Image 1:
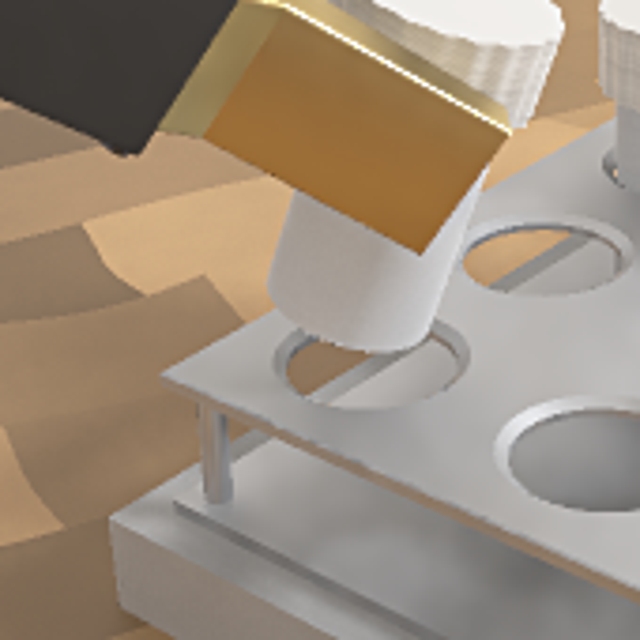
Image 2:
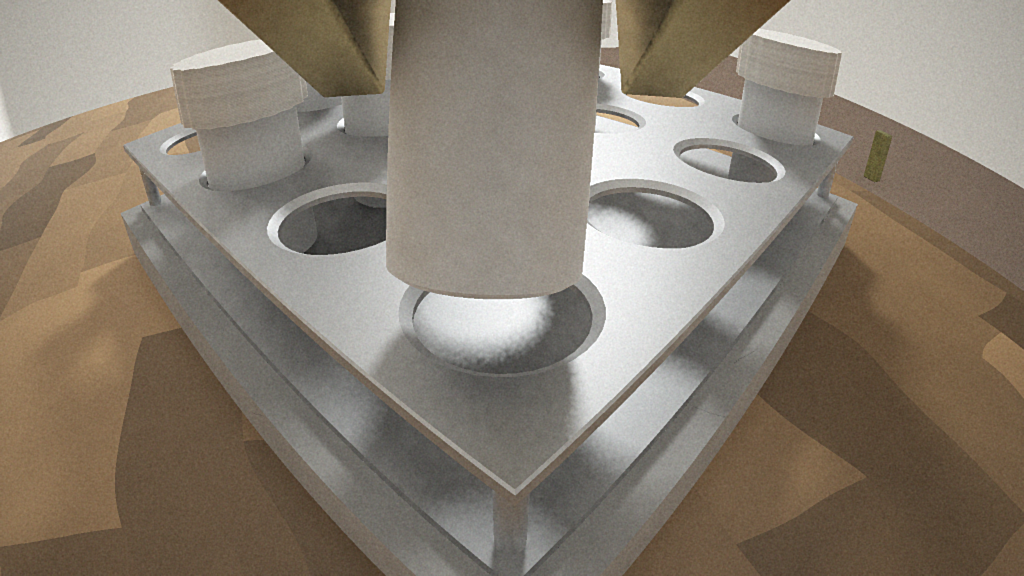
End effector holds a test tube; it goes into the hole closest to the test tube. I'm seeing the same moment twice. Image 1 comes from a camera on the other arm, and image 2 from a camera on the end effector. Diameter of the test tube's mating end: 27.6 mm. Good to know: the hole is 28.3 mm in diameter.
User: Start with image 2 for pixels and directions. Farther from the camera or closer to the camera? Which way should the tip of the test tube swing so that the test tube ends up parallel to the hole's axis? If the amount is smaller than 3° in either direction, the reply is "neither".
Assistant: Farther

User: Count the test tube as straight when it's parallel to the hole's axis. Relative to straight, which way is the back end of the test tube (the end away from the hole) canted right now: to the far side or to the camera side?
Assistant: Far side

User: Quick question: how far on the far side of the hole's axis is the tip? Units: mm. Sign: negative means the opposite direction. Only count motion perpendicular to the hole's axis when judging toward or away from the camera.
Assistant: -3.5

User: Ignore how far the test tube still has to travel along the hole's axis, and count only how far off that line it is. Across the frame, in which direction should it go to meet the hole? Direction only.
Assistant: right

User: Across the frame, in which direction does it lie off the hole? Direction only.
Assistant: left

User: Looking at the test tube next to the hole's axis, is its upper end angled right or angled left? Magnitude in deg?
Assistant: Right, 4°

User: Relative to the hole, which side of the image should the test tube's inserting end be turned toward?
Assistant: Right
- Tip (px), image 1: (346, 306)
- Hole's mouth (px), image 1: (371, 357)
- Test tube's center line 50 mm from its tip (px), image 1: (439, 31)
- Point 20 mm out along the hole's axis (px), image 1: (366, 247)
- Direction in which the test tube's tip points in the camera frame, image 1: [-0.25, 0.81, 0.53]
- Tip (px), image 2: (484, 272)
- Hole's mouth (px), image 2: (502, 304)
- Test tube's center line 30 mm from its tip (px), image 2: (495, 57)
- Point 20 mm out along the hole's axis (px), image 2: (502, 186)
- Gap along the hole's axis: 8.2 mm
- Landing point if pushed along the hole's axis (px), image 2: (485, 318)
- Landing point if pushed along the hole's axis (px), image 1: (349, 350)

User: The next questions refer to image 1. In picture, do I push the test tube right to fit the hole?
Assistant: Yes

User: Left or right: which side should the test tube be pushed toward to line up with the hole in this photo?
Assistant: right
